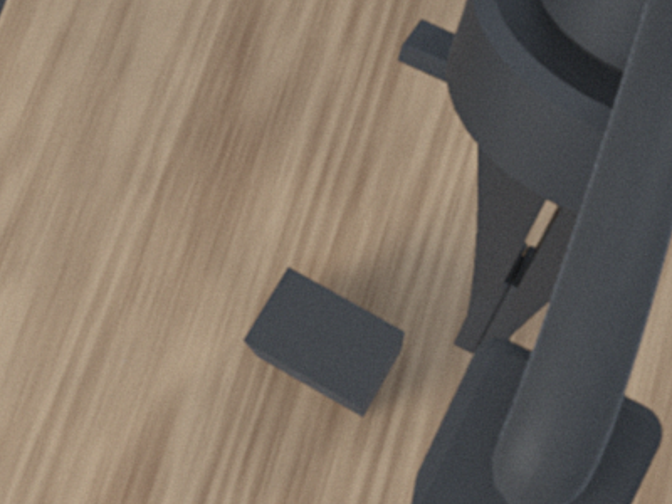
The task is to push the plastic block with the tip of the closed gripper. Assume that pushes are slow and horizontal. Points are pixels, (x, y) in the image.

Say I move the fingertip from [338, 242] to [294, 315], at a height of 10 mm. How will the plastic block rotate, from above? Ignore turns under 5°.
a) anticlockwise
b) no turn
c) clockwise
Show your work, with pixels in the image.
In the image, it goes mostly down.
The center of mass is at [327, 345]. Projected to the push's height, it's at [328, 350].
The push's line passes left of the center of mass.
Pushing down, left of the center of mass, turns it counterclockwise.
Answer: a
